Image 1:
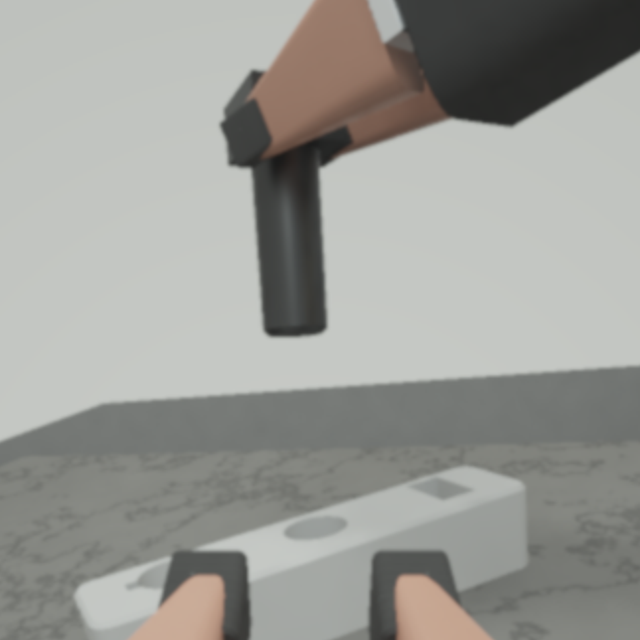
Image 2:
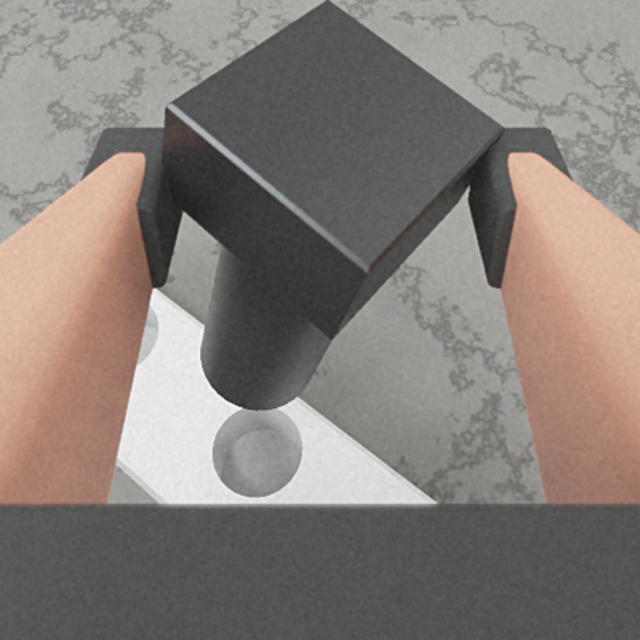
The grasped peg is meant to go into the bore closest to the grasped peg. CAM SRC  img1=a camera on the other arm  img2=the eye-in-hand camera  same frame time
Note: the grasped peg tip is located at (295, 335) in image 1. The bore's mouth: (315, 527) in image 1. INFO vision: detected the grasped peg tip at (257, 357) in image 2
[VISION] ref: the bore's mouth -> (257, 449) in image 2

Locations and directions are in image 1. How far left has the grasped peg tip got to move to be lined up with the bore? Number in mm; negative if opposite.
+5
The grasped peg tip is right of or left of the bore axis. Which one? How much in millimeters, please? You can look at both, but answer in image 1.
Right, 5 mm
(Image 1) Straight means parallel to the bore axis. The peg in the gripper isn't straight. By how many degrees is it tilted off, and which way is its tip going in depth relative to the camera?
11°, tip toward the camera
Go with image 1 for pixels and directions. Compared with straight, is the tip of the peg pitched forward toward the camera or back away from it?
The tip is pitched forward toward the camera.
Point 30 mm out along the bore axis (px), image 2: (248, 415)
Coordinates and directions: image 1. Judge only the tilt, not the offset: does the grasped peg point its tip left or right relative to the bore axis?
Left
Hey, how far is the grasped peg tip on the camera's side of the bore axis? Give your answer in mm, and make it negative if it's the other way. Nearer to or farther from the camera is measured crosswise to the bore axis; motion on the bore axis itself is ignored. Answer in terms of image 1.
-4
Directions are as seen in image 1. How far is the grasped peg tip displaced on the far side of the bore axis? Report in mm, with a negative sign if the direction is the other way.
+4
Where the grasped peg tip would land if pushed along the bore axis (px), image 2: (276, 457)
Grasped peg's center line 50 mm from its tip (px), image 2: (303, 231)
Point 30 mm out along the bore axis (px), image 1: (303, 454)
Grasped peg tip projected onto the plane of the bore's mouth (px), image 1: (326, 522)
